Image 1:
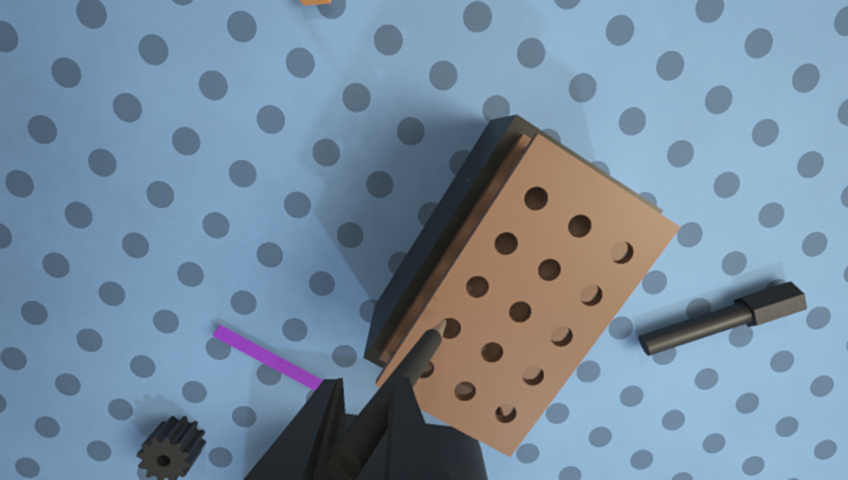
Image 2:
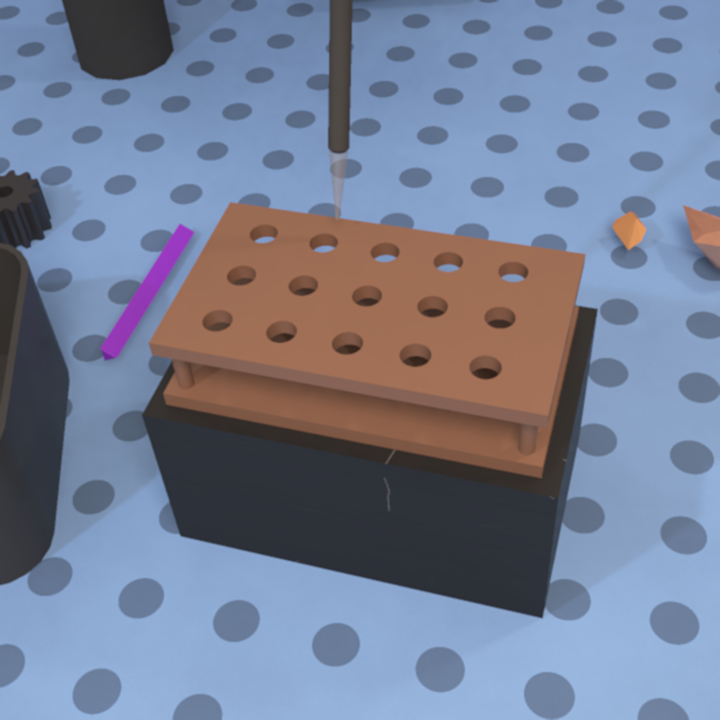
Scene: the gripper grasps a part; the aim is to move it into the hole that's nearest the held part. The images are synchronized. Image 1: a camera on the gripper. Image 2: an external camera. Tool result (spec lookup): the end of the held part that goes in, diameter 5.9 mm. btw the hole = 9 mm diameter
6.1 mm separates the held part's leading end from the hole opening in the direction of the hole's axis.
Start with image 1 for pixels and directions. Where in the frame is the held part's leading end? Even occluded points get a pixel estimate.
(444, 321)
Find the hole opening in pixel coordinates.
(449, 328)
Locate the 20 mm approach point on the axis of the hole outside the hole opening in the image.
(454, 351)
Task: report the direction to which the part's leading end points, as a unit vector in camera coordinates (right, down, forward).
[0.22, -0.07, 0.97]
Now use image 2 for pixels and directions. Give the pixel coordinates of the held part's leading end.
(337, 219)
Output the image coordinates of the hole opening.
(323, 242)
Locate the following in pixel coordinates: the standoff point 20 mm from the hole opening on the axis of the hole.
(318, 192)
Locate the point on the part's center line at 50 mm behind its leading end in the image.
(340, 60)
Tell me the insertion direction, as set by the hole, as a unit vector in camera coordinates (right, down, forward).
[0.06, 0.68, 0.73]
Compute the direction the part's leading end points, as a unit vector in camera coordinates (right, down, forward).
[-0.03, 0.85, 0.52]
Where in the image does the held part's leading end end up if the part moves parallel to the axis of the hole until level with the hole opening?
(338, 234)
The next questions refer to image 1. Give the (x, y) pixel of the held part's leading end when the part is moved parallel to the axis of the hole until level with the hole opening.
(443, 315)
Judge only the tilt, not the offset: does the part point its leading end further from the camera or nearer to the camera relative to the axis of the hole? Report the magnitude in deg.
further, 11 degrees
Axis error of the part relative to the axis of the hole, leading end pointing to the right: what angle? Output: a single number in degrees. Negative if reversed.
+12
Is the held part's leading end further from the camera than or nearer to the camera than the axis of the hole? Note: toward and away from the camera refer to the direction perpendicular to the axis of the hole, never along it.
nearer
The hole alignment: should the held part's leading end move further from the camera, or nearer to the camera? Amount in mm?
further, 6 mm
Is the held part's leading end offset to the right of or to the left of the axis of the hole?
left
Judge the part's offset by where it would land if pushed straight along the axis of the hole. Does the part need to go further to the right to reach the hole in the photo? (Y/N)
Y
